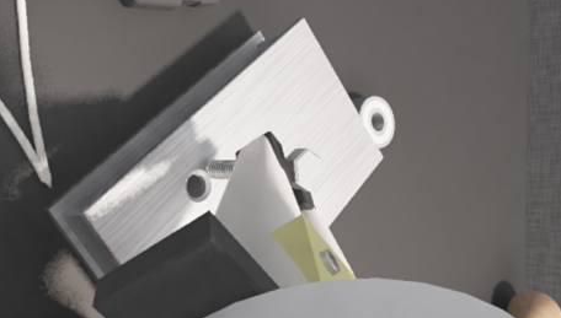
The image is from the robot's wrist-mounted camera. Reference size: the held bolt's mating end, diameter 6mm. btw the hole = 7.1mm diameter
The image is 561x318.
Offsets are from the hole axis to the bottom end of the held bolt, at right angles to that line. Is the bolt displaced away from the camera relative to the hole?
Yes
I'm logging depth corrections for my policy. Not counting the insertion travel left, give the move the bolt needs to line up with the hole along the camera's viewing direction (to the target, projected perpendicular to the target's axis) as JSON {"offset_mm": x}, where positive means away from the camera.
{"offset_mm": -4.4}
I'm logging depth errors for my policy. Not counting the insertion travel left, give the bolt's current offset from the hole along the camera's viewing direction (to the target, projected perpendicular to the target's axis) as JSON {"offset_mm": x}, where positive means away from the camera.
{"offset_mm": 4.4}
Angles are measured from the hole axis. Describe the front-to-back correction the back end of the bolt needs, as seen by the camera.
Leaning toward the camera
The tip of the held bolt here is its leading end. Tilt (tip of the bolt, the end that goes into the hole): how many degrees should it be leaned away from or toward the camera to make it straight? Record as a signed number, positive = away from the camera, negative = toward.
2°
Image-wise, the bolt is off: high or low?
High
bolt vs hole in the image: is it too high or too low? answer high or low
high
